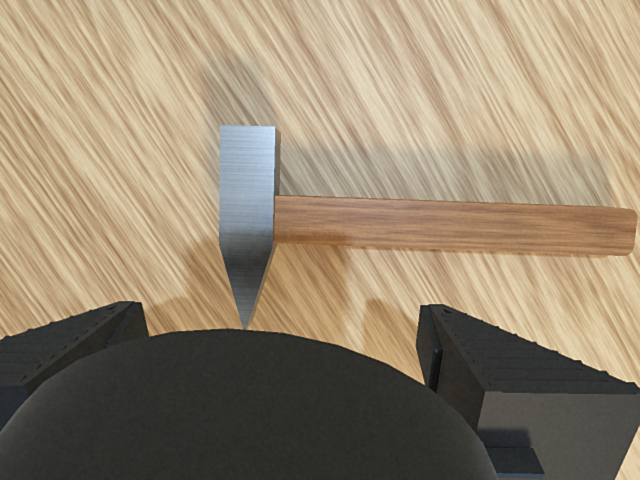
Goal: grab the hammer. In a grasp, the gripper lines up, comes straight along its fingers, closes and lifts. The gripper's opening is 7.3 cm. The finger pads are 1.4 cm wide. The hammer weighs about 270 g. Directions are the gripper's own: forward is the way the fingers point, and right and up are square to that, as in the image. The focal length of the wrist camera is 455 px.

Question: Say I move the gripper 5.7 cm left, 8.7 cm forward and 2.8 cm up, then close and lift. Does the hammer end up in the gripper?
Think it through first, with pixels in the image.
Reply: Open fingertips: (74, 138) and (249, 138)
Their height above the table: 1.2 cm
Way in: a finger hits the hammer at (251, 164).
Answer: No.

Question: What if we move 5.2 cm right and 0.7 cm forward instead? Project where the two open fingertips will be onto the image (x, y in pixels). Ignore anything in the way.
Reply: (337, 308) and (598, 311)

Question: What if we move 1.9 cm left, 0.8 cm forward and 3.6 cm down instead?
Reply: (116, 396) and (341, 399)

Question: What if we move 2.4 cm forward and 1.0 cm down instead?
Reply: (178, 301) and (402, 303)

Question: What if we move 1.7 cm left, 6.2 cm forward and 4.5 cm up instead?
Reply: (138, 106) and (348, 107)

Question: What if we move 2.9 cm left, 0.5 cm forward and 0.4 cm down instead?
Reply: (55, 321) and (309, 324)

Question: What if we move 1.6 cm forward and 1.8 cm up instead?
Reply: (156, 237) and (413, 239)

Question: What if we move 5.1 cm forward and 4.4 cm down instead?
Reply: (210, 332) and (386, 334)
